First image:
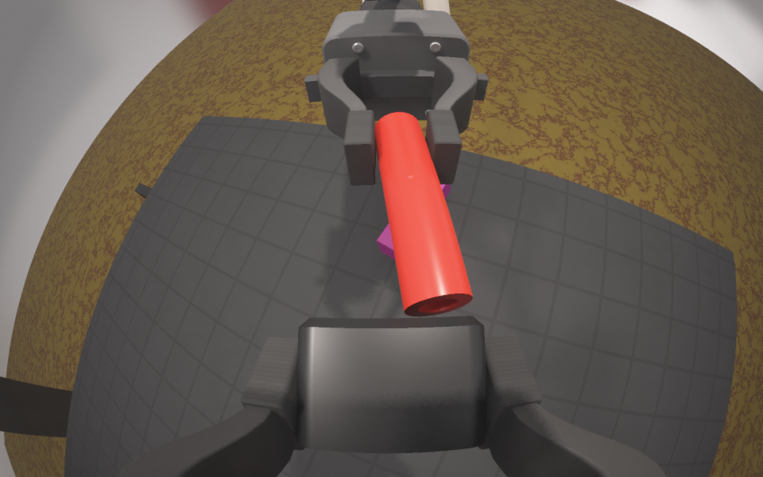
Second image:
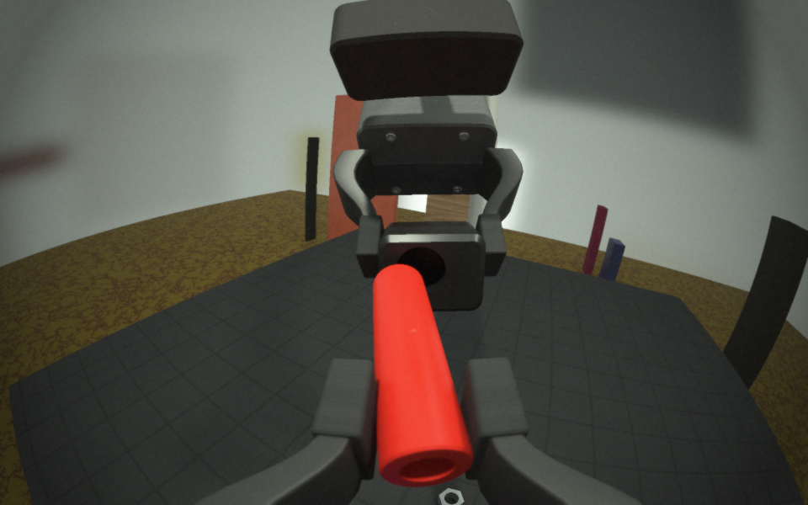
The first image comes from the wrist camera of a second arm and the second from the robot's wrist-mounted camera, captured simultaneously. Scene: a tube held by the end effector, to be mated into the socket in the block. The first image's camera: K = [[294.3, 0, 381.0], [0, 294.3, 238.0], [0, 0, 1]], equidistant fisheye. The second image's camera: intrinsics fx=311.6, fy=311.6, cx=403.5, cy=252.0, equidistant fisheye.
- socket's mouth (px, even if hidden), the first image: [409, 322]
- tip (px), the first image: [438, 306]
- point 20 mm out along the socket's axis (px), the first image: [407, 243]
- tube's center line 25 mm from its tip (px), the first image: [420, 224]
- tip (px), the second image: [398, 287]
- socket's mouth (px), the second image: [420, 271]
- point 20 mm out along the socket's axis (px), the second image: [420, 293]
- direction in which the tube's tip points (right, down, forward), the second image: [-0.09, -0.41, 0.91]
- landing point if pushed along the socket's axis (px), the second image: [399, 282]
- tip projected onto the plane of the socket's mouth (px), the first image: [439, 323]
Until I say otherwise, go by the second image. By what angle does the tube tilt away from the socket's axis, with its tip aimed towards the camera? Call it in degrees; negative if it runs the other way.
+8
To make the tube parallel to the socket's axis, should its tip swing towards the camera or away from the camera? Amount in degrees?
8 deg away
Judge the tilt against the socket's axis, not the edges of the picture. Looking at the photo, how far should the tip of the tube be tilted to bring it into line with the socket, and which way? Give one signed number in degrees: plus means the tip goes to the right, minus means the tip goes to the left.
8°
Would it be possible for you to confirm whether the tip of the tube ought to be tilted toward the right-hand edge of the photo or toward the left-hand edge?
It ought to be tilted toward the right-hand edge.
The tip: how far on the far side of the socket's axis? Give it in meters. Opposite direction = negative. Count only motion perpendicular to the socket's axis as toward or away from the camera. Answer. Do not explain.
+0.0051
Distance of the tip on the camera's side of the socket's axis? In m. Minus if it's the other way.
-0.0051
